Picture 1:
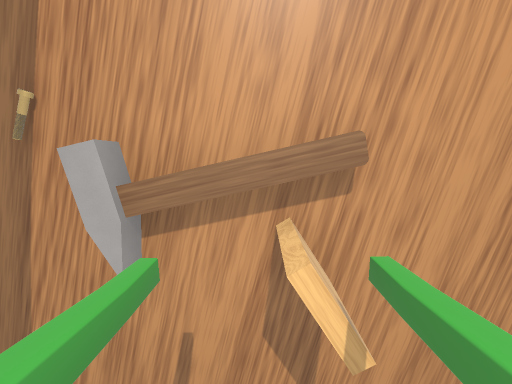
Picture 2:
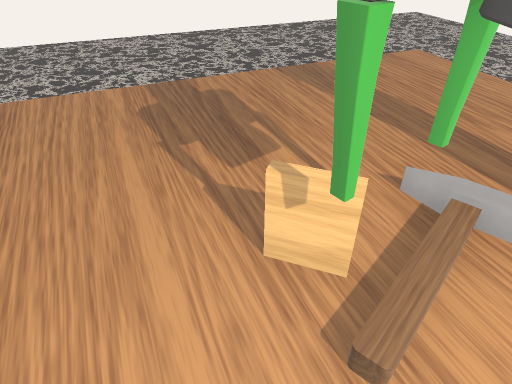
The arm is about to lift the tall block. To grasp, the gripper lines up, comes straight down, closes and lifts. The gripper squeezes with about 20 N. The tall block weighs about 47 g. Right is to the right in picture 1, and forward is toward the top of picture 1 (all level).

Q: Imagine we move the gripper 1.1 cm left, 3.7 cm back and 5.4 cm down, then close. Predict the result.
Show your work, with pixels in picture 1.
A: Open fingertips: [180, 279] and [313, 278]
Their height above the table: 3.9 cm
Way in: a finger hits the tall block at [333, 314].
Answer: A finger hits the tall block on the way in.

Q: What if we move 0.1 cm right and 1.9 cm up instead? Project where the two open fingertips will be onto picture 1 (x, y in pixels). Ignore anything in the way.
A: [138, 295] and [397, 295]

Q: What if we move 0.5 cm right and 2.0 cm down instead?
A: [184, 251] and [361, 250]

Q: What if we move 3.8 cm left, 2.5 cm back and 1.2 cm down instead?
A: [101, 301] and [279, 301]

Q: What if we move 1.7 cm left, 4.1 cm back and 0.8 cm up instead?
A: [119, 362] and [330, 363]
